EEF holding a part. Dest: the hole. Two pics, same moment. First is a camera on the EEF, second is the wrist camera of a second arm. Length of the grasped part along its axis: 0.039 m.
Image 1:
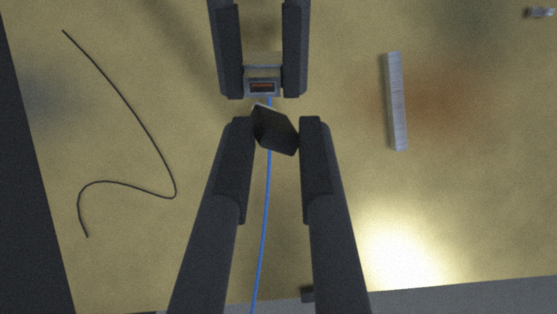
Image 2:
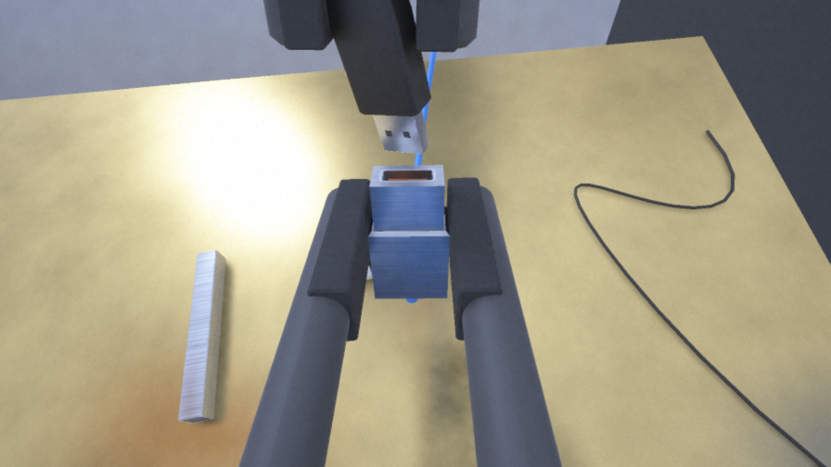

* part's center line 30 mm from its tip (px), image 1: x=275, y=133
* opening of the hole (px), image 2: x=407, y=175
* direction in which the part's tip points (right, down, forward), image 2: [0.23, 0.71, 0.67]
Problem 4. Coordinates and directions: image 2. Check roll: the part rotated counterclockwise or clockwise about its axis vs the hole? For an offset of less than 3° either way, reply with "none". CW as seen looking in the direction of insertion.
clockwise
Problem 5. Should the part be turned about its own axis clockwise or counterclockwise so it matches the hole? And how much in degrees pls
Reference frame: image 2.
counterclockwise, 27°
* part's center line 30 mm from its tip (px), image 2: x=374, y=31
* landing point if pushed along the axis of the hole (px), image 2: x=407, y=156
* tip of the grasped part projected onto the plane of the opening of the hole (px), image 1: x=263, y=106
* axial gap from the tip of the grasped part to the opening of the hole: 2 mm
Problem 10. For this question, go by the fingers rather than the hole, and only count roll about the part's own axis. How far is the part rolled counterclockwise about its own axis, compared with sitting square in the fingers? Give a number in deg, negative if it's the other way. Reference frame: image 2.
-26
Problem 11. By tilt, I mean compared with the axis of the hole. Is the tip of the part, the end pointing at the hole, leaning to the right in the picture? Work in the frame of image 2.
Yes
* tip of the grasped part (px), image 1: x=263, y=108
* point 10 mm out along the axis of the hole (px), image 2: x=406, y=137
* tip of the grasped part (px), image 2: x=407, y=148
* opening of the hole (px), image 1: x=262, y=87
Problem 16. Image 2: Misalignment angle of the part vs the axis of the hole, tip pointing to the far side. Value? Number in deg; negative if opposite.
6
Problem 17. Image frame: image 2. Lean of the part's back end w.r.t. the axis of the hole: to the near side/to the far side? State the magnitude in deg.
near side, 6°
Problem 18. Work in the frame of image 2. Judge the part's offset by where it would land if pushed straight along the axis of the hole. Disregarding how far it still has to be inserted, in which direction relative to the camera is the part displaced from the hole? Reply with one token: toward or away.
away
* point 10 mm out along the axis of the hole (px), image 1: x=261, y=96
